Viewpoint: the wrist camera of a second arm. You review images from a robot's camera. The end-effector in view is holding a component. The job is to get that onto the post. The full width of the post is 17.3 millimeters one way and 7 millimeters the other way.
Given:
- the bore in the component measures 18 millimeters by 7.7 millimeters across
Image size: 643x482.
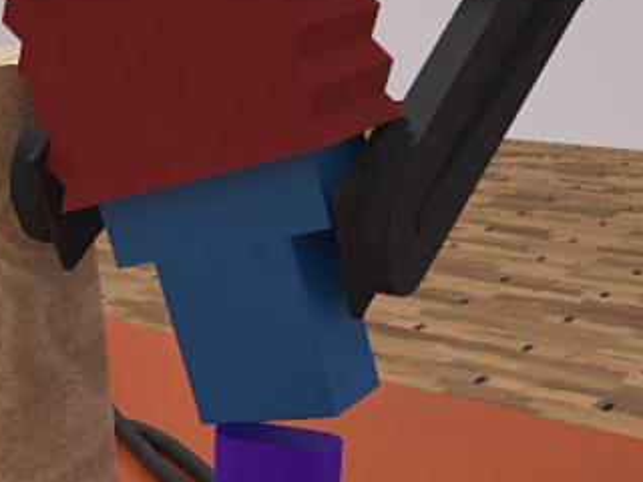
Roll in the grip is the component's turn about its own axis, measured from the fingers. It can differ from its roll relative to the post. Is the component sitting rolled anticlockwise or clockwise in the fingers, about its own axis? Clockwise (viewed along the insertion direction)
clockwise

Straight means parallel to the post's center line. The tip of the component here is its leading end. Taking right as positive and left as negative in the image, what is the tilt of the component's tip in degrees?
17°

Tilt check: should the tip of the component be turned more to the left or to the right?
left

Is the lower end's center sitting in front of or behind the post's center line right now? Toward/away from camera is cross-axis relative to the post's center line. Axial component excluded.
behind

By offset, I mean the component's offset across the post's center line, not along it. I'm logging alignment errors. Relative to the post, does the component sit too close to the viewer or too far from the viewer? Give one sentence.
It sits too far from the viewer.

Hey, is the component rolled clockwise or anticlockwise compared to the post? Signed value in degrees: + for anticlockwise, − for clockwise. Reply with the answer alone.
-17

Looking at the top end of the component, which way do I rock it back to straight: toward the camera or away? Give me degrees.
Toward the camera, 6°
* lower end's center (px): (288, 406)
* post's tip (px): (278, 435)
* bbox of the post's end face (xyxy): [215, 419, 343, 451]
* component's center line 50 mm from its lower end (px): (185, 32)
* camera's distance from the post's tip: 16.4 cm
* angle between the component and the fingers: 67°
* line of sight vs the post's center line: 67°
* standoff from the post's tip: 3.7 mm
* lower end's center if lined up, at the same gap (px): (279, 409)
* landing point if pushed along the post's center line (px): (287, 431)
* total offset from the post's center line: 1.8 mm
